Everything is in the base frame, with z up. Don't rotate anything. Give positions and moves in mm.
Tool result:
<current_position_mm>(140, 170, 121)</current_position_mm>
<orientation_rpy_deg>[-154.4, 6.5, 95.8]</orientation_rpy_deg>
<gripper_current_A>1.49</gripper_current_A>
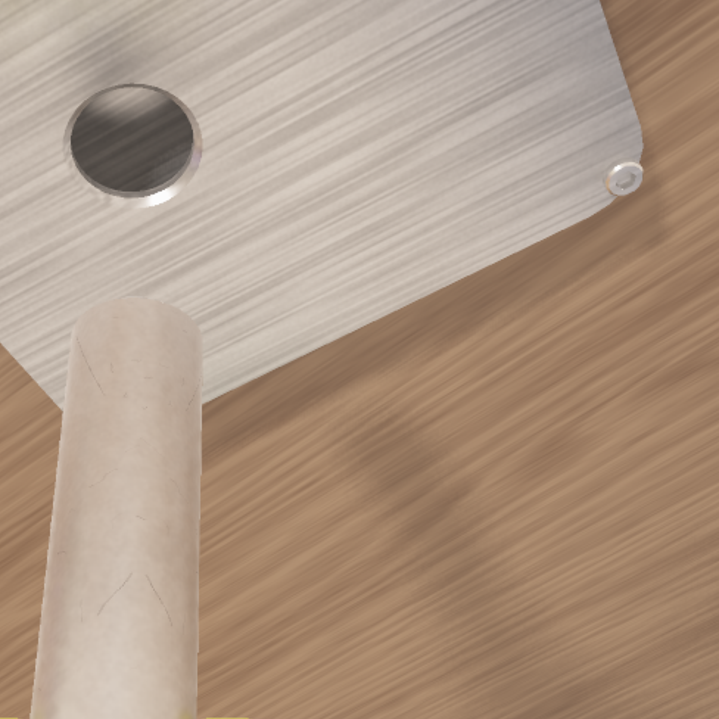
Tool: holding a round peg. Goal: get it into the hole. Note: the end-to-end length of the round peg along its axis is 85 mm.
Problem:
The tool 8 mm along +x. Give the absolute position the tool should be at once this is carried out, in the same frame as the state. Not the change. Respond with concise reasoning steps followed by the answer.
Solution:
Now at (140, 170, 121)
Move by (8, 0, 0)
x: 140 + 8 = 148
y: 170 + 0 = 170
z: 121 + 0 = 121
=> (148, 170, 121)
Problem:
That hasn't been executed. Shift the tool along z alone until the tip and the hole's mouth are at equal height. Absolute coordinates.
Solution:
(140, 170, 79)
